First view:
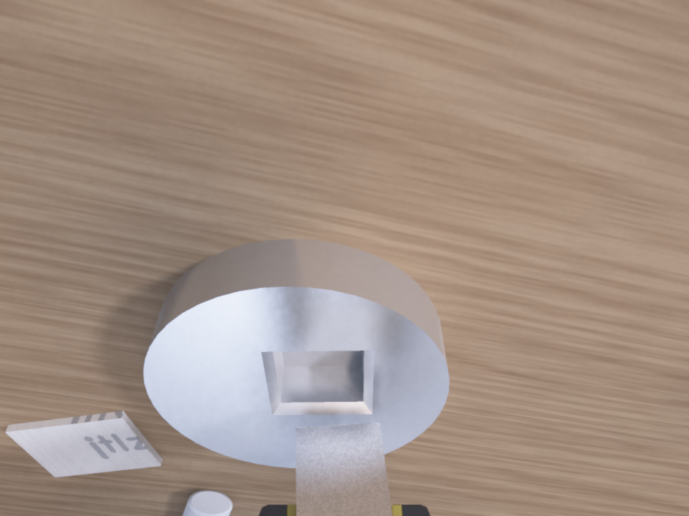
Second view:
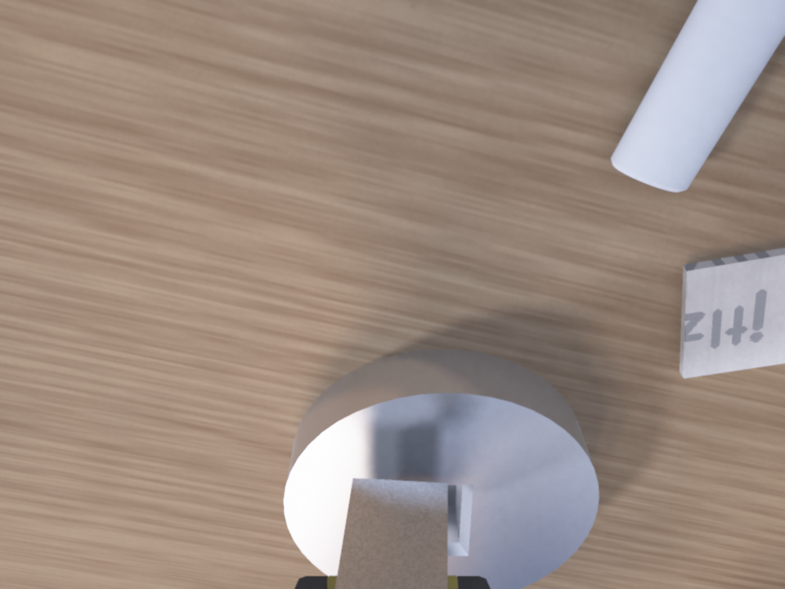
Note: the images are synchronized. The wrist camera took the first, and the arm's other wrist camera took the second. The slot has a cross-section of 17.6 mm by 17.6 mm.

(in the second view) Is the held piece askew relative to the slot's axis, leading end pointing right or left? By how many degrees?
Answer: right, 4.1°

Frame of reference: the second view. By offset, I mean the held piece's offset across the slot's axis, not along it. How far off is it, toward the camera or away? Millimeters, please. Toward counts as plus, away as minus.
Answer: +11.8 mm

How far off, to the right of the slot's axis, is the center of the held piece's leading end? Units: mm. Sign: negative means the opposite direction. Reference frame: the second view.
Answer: -3.2

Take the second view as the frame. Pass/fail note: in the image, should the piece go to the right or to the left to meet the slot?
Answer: To the right
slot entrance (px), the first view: [320, 384]
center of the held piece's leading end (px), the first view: [338, 446]
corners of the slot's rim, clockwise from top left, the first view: [271, 357], [364, 356], [363, 409], [280, 410]
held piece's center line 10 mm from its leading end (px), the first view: [341, 493]
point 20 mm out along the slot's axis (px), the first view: [316, 479]
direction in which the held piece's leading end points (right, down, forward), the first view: [-0.07, -0.66, 0.74]
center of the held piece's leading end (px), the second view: [399, 510]
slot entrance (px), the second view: [417, 522]
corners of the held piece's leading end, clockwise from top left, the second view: [352, 476], [447, 481], [443, 543], [355, 537]
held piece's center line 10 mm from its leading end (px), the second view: [396, 559]
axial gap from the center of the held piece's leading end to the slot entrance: 6.8 mm
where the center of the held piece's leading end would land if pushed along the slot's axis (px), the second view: [399, 481]
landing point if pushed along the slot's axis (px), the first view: [338, 417]

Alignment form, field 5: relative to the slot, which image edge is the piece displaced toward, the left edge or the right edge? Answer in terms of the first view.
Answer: Right edge

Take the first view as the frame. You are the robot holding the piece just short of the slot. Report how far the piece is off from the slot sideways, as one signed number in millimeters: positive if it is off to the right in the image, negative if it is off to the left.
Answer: +3.9 mm
